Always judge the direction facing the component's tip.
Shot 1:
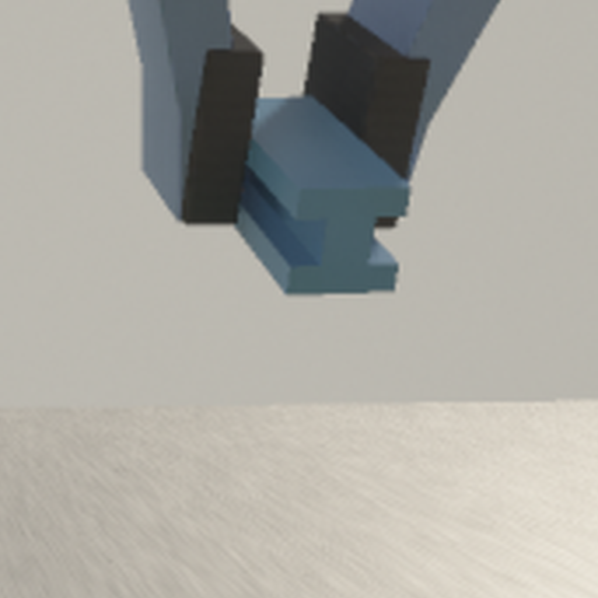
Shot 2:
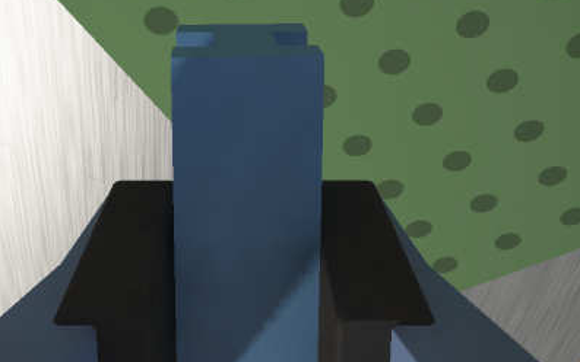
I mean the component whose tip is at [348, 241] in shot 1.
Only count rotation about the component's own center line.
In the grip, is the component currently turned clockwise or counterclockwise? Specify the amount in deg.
3.1° counterclockwise
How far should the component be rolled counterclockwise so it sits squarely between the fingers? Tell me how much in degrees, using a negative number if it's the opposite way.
-3.1
